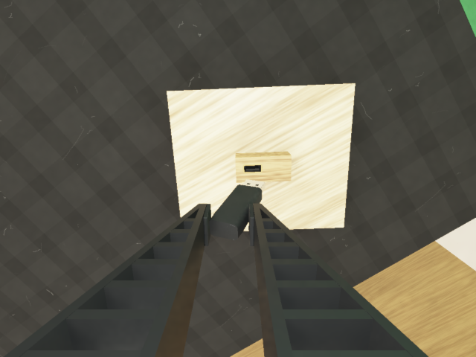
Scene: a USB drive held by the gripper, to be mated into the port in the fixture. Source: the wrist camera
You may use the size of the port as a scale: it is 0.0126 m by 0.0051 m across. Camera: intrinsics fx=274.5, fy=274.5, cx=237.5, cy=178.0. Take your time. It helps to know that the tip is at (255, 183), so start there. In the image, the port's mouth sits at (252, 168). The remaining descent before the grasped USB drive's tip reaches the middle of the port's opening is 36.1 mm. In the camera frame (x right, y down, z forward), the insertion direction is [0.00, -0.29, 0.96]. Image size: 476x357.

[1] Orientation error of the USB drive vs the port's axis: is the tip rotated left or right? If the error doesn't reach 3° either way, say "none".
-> right

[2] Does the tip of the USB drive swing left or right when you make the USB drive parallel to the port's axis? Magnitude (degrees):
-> left, 22°

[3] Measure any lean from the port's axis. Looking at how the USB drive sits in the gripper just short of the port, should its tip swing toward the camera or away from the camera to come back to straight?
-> Its tip should swing 5° away from the camera.

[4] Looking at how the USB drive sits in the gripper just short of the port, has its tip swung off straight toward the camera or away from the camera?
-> Its tip has swung 5° toward the camera.

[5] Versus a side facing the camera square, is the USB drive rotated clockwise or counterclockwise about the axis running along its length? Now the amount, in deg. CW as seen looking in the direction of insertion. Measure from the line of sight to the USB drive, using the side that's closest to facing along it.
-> counterclockwise, 31°
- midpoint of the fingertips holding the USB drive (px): (230, 216)
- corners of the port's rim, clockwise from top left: (243, 165), (261, 165), (261, 171), (244, 172)
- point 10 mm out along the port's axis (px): (253, 172)
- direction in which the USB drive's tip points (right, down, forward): [0.36, -0.41, 0.84]
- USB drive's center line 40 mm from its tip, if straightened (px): (260, 209)
